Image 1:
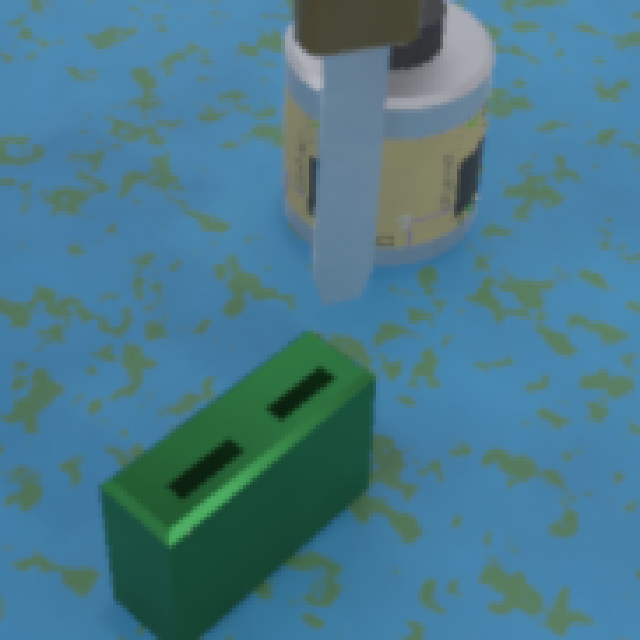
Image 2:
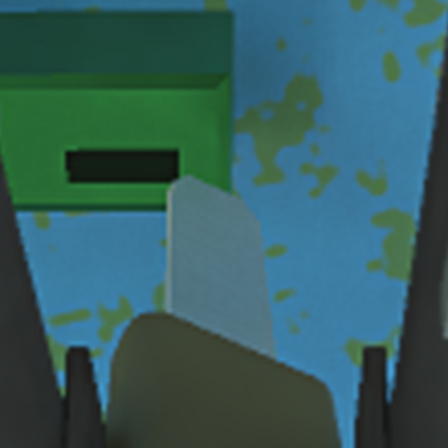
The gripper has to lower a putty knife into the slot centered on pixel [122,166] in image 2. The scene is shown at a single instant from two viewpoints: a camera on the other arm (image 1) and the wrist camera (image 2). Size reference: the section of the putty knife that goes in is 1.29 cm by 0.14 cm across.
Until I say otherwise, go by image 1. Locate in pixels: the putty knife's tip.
(341, 300)
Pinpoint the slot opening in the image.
(301, 393)
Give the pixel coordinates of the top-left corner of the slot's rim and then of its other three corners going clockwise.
(264, 409), (320, 365), (336, 378), (281, 422)
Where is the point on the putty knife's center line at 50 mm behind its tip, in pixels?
(353, 106)
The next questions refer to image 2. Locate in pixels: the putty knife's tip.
(213, 189)
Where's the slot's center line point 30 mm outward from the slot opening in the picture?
(106, 237)
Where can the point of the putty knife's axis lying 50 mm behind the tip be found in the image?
(220, 325)
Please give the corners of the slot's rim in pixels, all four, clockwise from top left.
(65, 149), (178, 149), (179, 182), (66, 182)
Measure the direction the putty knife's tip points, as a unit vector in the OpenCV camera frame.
[-0.03, -0.43, 0.90]
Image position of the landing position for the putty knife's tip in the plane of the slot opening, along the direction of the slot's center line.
(216, 152)
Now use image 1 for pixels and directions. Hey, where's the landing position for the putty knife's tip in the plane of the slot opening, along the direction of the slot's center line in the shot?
(339, 353)
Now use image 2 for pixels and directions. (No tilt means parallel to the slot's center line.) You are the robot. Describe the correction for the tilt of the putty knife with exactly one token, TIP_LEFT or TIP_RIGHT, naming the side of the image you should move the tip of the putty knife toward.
TIP_RIGHT
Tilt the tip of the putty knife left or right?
Right
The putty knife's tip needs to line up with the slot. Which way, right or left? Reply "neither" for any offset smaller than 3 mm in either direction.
Left
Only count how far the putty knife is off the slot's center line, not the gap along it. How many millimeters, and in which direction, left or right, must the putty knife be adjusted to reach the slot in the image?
13 mm, left
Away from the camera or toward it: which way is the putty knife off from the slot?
toward
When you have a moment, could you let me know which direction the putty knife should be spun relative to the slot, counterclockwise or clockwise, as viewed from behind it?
Counterclockwise
